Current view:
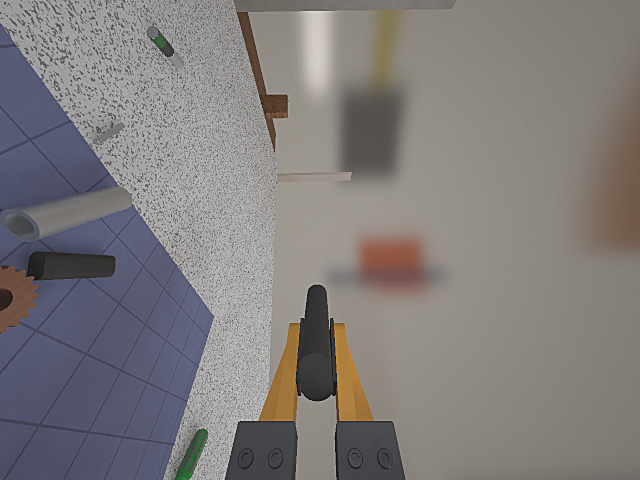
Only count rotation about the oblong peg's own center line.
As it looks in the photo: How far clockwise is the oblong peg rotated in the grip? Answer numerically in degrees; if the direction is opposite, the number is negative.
-5
